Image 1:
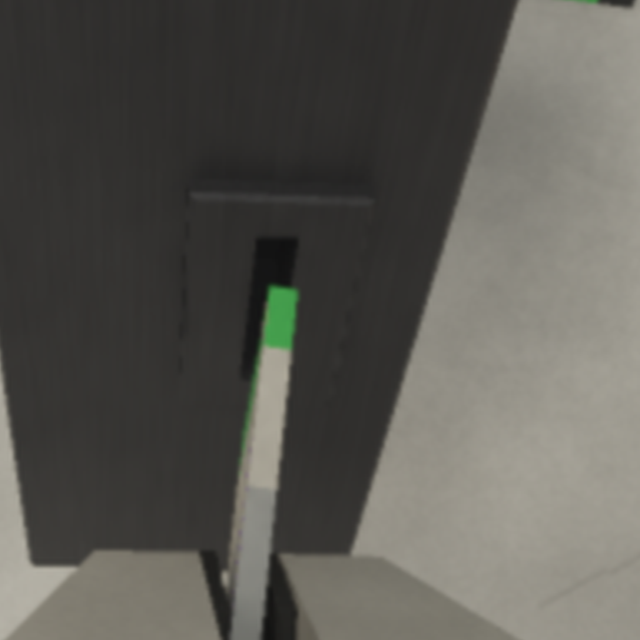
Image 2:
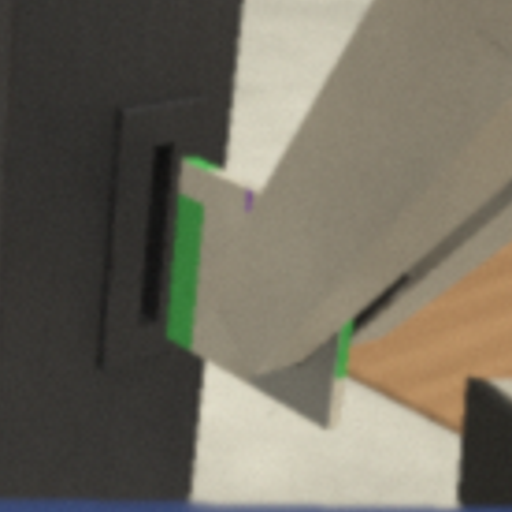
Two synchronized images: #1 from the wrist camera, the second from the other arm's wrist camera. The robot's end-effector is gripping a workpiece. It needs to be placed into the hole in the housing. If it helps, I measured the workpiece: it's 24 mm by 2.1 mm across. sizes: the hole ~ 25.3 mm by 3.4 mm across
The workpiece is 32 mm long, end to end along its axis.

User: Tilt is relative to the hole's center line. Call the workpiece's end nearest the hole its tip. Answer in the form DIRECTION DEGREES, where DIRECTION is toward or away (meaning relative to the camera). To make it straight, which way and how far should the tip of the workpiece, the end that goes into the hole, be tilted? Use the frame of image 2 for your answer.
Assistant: toward 6
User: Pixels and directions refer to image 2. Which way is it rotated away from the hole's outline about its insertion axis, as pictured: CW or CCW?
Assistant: CW
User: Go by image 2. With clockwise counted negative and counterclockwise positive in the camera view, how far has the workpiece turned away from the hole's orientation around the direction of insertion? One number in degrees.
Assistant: -2°
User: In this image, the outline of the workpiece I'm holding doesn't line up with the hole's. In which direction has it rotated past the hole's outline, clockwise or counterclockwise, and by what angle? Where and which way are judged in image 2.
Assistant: Clockwise, 2°.
